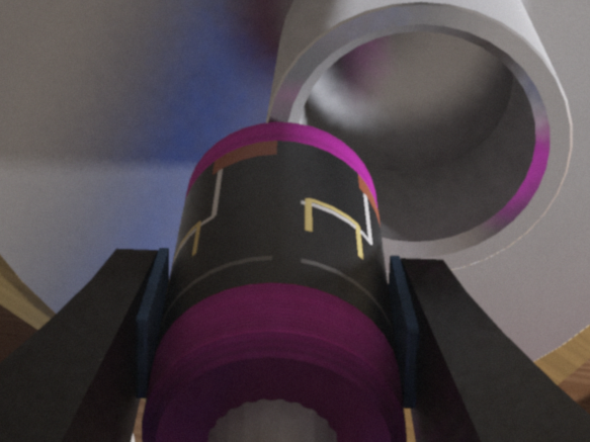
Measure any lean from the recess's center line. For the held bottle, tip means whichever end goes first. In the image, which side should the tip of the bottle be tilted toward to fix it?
Right
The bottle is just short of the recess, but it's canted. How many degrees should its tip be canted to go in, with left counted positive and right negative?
-3°
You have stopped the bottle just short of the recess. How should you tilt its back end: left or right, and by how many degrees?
Left, 3°
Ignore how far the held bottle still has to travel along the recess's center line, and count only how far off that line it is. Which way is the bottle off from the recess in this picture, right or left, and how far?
Left, 23 mm
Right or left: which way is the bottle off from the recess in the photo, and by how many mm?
Left, 23 mm
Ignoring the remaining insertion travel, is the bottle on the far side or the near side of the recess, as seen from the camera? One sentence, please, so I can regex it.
It is on the far side.
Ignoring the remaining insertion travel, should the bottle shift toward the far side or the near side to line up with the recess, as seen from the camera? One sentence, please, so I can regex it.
It should shift toward the near side.
